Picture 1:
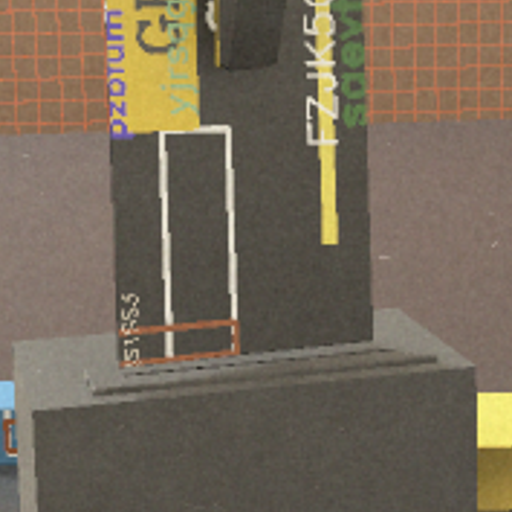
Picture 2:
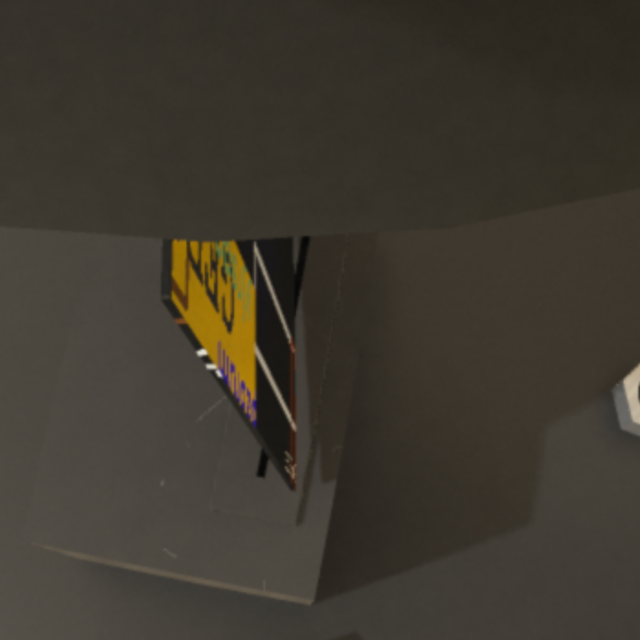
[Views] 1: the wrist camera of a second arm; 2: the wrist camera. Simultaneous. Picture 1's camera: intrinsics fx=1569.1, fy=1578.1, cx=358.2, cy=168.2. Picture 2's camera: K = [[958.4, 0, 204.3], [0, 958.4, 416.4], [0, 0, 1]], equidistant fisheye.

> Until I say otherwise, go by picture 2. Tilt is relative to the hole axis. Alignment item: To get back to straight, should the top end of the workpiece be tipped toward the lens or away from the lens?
The top end should be tipped 2° toward the lens.
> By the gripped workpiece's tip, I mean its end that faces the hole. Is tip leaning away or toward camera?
toward
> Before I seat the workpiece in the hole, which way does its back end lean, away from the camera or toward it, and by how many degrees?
Away from the camera, by 2 degrees.
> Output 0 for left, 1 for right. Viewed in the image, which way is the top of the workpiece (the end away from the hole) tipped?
0
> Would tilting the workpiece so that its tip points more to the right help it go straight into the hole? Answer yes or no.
no
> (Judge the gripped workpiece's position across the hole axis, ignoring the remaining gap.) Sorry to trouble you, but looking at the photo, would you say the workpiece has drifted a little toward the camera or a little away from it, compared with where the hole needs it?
toward
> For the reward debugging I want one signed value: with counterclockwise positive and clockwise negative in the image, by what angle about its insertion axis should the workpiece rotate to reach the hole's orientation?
-11°
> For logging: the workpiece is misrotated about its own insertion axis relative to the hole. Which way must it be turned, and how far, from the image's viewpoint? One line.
clockwise 11 degrees
